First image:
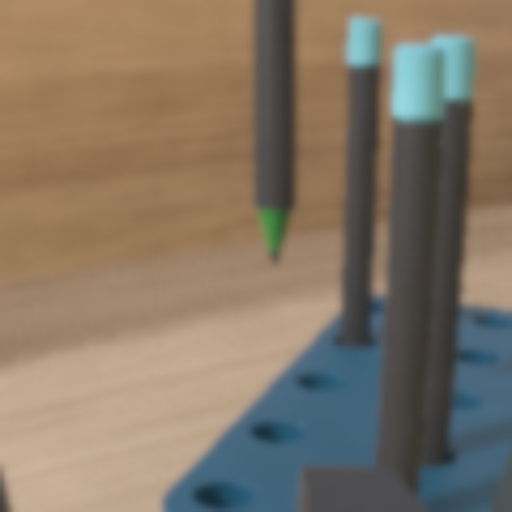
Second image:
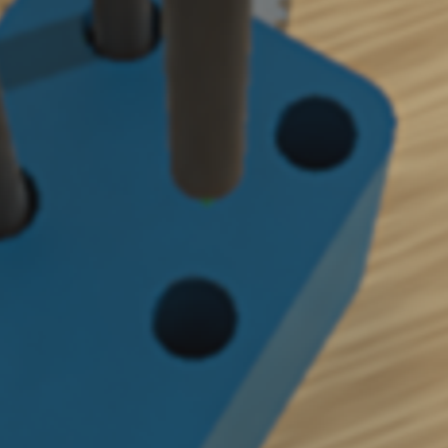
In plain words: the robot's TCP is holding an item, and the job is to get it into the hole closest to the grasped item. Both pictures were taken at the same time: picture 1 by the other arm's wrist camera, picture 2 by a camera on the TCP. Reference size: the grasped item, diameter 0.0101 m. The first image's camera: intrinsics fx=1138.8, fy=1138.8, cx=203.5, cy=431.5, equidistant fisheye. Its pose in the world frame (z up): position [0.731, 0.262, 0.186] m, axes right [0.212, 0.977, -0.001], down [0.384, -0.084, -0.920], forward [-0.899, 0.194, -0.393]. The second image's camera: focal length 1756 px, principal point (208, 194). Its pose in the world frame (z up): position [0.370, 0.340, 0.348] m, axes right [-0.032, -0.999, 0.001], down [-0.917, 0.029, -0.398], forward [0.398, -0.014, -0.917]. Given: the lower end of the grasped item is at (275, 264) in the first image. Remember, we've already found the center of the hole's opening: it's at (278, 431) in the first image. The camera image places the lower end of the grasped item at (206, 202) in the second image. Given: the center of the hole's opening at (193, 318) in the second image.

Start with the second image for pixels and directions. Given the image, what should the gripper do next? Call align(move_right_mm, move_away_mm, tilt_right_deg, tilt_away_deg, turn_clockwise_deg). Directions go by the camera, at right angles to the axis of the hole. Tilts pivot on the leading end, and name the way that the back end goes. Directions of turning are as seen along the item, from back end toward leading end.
align(-2.2, -1.4, 0, 3, 0)
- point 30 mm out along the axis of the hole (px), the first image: (280, 321)
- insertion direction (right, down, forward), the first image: [0.00, 0.92, 0.39]
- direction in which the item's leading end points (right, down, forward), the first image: [0.01, 0.94, 0.34]
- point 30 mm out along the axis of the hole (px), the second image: (192, 251)
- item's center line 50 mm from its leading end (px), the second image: (206, 55)
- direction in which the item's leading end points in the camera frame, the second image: [0.00, 0.35, 0.94]
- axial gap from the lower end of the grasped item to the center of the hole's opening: 45.3 mm
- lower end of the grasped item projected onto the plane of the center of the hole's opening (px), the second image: (206, 310)
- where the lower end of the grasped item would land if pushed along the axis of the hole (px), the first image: (271, 434)
